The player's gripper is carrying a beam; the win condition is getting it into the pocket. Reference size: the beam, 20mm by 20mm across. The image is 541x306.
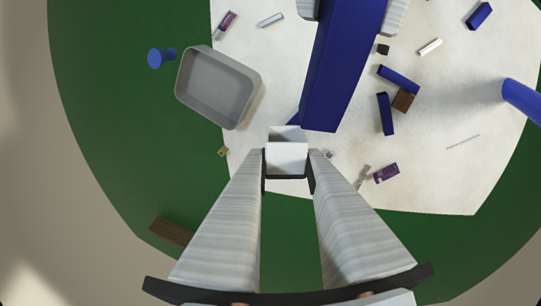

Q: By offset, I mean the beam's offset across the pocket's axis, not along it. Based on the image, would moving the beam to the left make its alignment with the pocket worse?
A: No
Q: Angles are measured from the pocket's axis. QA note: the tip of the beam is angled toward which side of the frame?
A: Left
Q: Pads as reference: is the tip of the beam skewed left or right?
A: left
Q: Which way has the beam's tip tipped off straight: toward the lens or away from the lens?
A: Away from the lens, by 18°.
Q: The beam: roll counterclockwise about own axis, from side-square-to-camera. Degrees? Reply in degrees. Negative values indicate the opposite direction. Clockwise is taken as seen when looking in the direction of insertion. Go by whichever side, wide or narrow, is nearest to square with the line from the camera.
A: 20
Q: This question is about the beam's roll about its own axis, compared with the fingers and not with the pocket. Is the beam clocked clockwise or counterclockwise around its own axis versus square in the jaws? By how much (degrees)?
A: counterclockwise, 23°
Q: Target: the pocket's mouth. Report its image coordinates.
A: (285, 133)
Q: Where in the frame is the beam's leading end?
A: (316, 118)
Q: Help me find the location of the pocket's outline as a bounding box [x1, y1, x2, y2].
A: [268, 126, 305, 141]
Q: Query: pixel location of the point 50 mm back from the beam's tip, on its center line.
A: (344, 33)
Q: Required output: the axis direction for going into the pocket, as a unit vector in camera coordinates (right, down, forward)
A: [0.00, 0.85, 0.52]
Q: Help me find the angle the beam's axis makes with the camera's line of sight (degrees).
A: 52°
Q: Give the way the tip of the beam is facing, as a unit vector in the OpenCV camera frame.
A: [-0.10, 0.62, 0.78]
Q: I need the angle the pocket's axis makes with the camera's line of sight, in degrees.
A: 64°
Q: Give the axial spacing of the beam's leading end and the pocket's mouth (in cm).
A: 1.0 cm
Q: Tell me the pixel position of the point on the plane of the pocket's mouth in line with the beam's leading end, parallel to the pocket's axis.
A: (314, 134)
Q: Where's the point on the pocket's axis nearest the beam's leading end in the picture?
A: (286, 117)
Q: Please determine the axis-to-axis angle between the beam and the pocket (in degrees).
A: 20°
